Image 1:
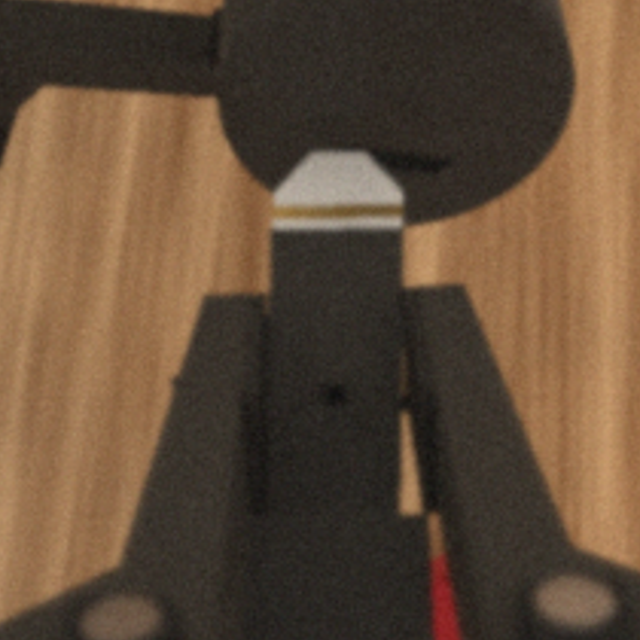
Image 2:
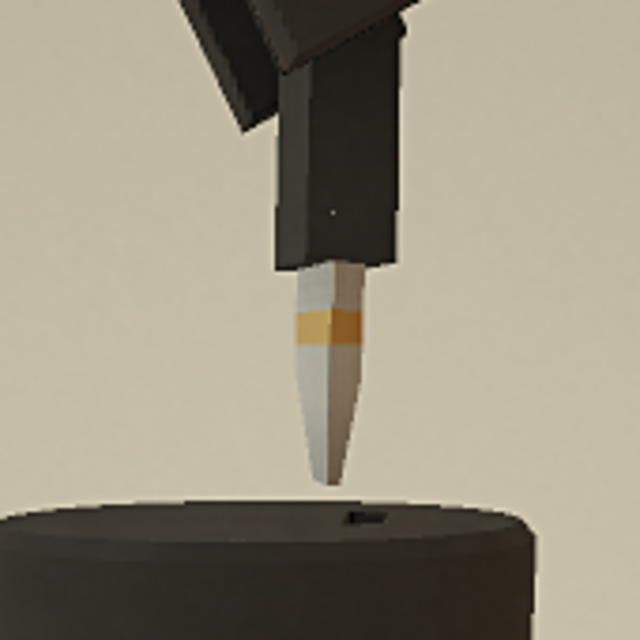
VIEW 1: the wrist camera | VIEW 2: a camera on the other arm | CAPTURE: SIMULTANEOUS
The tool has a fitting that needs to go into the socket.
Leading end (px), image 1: [338, 155]
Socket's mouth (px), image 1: [394, 162]
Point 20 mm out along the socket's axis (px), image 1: [403, 284]
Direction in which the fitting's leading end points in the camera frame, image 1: [0.01, -0.77, 0.63]
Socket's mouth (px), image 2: [365, 516]
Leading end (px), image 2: [327, 482]
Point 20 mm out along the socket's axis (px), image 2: [369, 237]
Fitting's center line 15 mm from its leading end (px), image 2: [332, 258]
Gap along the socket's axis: 3.0 mm
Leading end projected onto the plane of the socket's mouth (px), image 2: [327, 524]
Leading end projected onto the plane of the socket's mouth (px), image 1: [337, 138]
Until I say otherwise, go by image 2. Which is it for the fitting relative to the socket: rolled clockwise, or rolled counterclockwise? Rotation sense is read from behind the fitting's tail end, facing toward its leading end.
Counterclockwise
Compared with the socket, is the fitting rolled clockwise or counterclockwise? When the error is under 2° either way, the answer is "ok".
Counterclockwise
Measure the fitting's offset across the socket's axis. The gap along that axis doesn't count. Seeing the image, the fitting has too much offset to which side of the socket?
The left
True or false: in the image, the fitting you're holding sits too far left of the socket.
True
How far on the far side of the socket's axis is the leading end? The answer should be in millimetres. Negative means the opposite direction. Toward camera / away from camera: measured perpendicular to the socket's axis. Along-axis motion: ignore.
-7.5
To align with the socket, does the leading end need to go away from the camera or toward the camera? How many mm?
Away, 7.5 mm
